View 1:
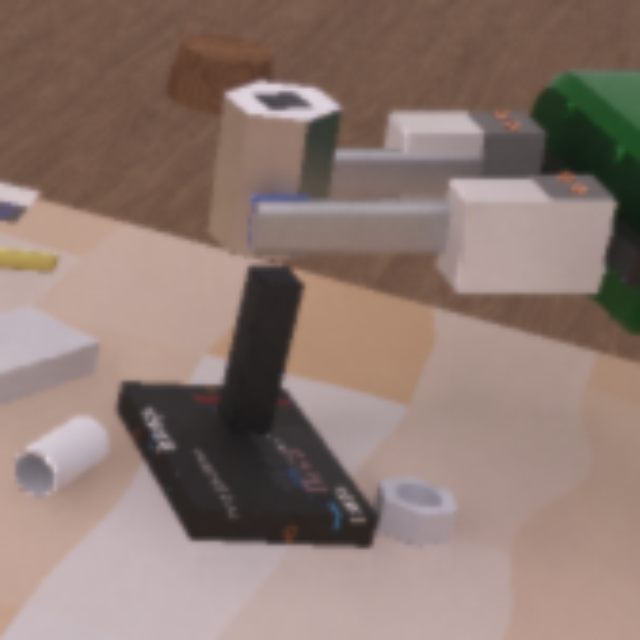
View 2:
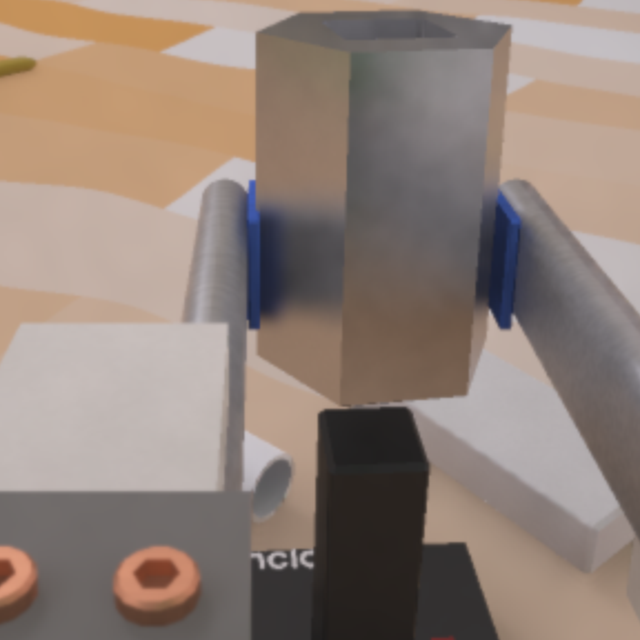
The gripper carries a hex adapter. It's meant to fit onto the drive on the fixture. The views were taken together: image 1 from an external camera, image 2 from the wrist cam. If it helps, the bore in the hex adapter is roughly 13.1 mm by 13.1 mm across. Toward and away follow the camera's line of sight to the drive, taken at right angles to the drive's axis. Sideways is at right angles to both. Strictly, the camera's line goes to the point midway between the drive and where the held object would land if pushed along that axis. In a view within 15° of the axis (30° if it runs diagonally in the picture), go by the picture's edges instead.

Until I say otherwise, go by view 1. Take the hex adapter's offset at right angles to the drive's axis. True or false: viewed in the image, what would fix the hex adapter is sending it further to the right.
True
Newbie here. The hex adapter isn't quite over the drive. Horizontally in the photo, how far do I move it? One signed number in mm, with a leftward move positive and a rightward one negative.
-5.3 mm
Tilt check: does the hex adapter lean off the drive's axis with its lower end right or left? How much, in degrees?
4° right
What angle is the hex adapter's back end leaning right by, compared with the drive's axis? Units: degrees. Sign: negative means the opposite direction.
-4
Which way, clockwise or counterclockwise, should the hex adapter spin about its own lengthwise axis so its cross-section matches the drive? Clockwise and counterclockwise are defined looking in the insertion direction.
Clockwise
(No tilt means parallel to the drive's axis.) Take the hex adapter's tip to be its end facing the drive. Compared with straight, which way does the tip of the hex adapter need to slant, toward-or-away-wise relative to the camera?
Toward the camera
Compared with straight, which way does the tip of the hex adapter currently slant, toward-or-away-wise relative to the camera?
Away from the camera
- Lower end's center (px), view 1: (264,240)
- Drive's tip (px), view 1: (276,273)
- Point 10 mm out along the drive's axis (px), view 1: (284,241)
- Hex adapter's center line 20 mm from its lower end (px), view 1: (272,174)
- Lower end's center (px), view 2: (373,347)
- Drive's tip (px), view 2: (372,434)
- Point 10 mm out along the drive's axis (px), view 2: (376,369)
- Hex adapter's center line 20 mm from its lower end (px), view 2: (379,202)
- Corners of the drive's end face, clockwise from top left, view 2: (323,409), (406,406), (424,462), (334,465)
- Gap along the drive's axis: 9.6 mm
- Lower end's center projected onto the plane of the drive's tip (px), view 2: (370,408)
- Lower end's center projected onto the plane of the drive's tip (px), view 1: (257,271)
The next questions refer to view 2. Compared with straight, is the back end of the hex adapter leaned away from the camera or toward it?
Away from the camera
